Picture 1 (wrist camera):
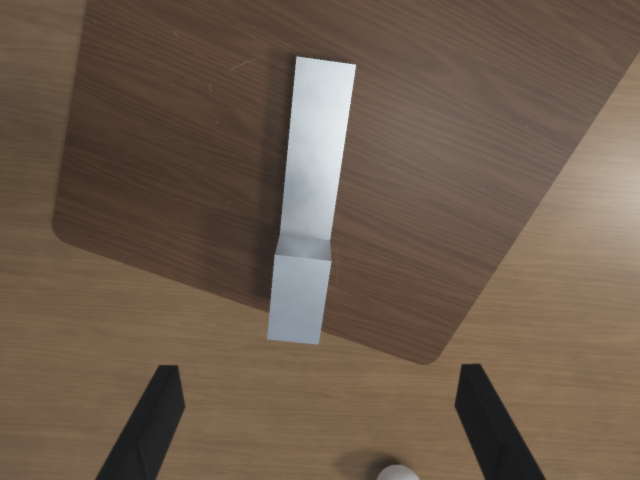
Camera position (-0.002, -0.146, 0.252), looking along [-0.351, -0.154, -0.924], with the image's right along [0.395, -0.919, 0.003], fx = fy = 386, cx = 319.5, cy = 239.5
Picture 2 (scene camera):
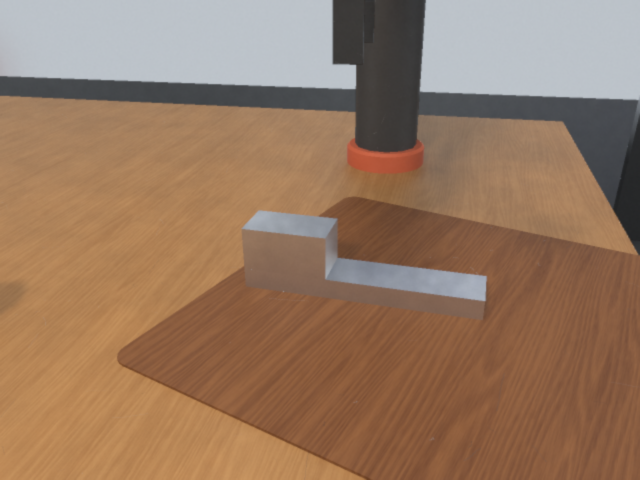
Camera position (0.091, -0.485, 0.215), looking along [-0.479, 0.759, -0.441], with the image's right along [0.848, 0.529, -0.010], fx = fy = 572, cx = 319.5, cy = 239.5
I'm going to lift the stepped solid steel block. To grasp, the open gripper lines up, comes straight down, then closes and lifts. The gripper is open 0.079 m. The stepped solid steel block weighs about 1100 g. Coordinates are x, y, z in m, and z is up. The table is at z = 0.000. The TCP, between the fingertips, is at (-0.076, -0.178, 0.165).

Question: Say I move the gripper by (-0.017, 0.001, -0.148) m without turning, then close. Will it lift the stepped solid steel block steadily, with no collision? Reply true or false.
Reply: true
